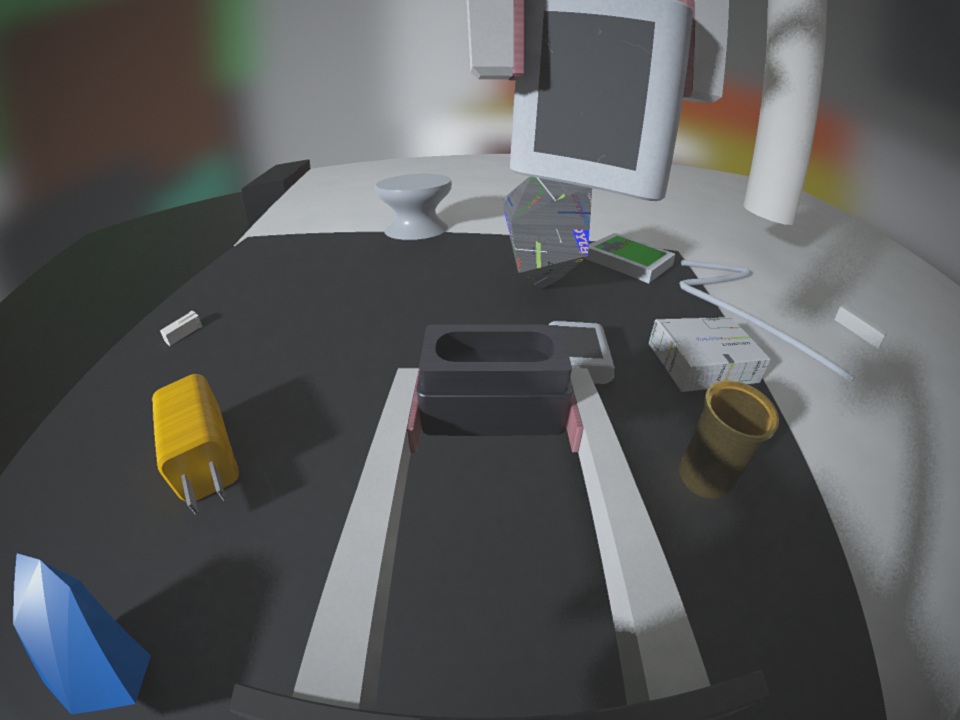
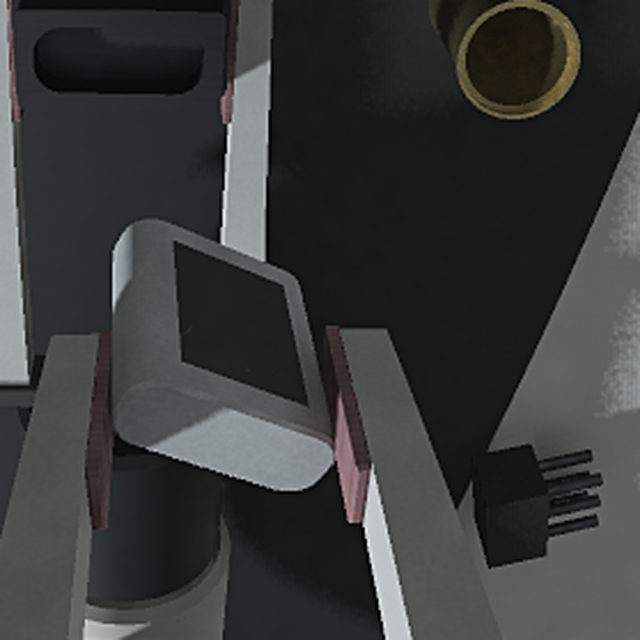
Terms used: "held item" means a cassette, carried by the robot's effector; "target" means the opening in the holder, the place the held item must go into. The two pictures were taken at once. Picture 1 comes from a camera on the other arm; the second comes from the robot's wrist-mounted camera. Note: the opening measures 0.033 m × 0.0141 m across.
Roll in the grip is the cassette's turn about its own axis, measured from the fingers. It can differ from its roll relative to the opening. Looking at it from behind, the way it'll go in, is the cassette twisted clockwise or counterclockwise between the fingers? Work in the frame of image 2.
clockwise

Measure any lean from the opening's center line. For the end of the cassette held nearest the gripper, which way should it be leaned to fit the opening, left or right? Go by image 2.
left

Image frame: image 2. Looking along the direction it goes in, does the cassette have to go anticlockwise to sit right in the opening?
Yes

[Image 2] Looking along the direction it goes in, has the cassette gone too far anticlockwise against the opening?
No

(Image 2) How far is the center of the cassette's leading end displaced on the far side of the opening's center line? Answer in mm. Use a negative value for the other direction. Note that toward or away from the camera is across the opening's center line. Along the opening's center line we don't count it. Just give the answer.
+13

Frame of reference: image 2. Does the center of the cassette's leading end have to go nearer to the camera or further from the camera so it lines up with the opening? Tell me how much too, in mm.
nearer, 13 mm

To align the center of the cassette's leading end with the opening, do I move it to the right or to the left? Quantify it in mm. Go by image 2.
left, 17 mm

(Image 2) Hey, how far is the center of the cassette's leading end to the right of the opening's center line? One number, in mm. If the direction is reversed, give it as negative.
+17
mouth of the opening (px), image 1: (495,345)
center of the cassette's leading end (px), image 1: (587,181)
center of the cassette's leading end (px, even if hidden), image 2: (208,272)
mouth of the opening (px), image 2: (118,61)
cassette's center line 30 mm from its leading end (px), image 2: (223,404)
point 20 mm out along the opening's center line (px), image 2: (112,107)
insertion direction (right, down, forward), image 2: [-0.03, -0.67, 0.74]
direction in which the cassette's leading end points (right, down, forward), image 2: [-0.07, -0.66, 0.75]
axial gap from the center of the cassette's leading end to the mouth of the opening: 50 mm
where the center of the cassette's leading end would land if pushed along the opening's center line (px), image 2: (201,123)
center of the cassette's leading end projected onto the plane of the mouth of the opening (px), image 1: (561,377)

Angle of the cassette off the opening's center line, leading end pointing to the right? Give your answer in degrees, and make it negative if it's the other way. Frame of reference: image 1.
-2

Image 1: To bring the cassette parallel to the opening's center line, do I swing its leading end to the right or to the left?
right
